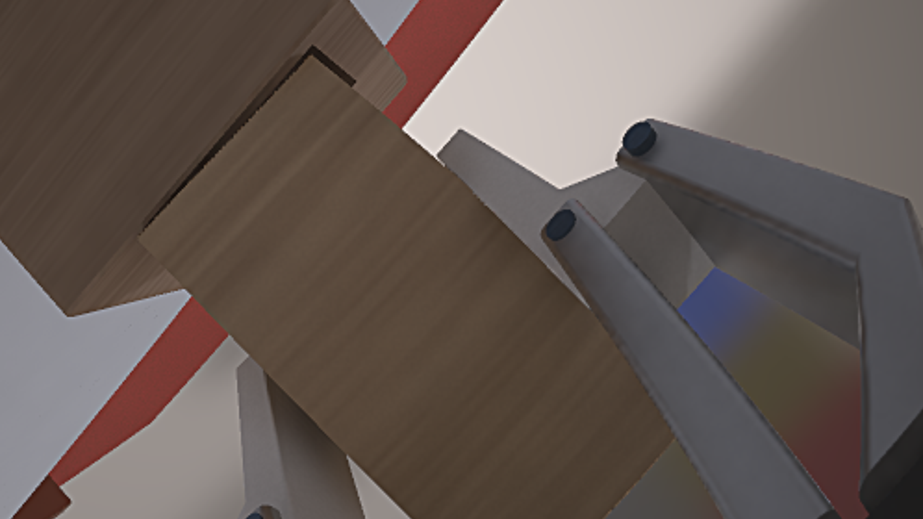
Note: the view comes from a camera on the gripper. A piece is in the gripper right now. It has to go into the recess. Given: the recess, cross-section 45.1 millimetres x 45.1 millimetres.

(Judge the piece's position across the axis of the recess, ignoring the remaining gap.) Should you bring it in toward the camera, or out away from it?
Out away from it
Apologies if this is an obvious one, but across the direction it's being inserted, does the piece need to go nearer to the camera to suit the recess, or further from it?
further
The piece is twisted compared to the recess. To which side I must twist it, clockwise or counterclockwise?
Counterclockwise
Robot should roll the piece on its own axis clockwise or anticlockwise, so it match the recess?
anticlockwise
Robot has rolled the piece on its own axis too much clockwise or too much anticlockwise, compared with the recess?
clockwise
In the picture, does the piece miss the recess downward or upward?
It misses downward in the picture.
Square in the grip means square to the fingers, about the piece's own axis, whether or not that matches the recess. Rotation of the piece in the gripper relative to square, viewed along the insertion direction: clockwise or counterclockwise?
Clockwise
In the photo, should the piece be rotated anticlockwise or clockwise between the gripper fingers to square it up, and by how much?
It should be rotated 12.2° anticlockwise between the fingers.
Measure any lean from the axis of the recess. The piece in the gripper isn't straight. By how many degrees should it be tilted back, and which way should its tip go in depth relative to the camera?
5.9°, tip toward the camera
